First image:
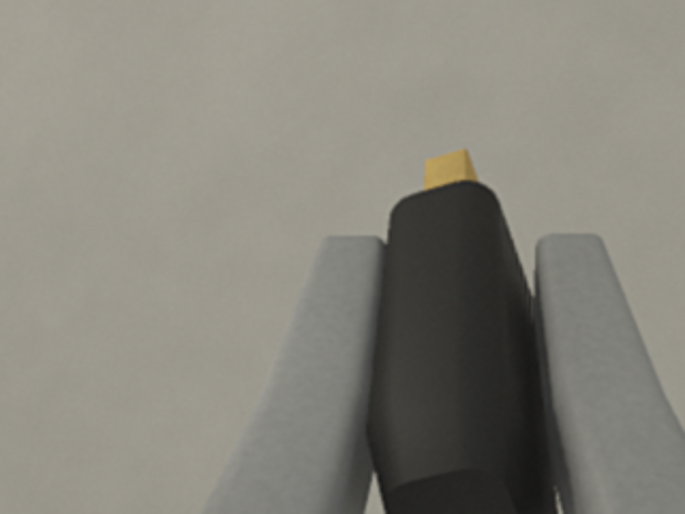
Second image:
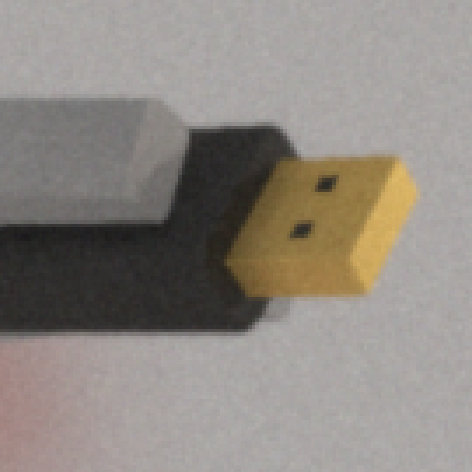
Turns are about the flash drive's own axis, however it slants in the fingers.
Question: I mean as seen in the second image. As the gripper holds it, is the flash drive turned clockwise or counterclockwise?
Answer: Clockwise
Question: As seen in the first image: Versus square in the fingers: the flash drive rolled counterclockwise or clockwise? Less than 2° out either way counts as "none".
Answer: Counterclockwise
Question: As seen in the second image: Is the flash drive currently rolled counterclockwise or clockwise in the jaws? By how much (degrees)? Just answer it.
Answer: 18° clockwise
